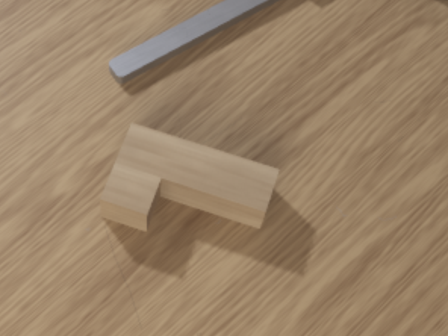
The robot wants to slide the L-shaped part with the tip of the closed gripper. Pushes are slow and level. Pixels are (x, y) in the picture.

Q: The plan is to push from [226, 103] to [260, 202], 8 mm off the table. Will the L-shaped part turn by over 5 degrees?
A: Yes.
